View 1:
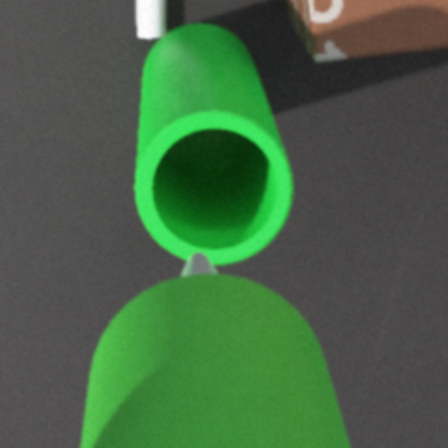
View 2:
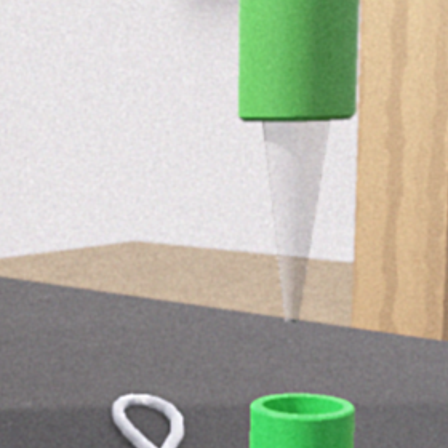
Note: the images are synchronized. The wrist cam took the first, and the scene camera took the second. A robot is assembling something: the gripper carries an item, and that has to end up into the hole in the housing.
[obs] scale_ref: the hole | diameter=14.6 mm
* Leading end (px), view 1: [198, 262]
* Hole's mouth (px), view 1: [214, 189]
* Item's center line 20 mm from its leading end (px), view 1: [203, 324]
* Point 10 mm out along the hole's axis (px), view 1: [217, 211]
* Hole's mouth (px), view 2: [302, 405]
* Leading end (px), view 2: [291, 321]
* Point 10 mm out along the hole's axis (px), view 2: [303, 351]
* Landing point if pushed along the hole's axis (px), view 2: [290, 410]
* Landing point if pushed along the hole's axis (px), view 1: [195, 221]
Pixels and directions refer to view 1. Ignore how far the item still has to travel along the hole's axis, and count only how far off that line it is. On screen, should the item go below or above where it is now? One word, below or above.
above
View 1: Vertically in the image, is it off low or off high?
Low
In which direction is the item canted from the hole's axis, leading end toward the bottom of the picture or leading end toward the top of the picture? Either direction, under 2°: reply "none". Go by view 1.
none
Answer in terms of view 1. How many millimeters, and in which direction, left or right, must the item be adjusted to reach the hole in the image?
2 mm, right
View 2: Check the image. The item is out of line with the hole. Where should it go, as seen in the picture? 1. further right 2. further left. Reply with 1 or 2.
1
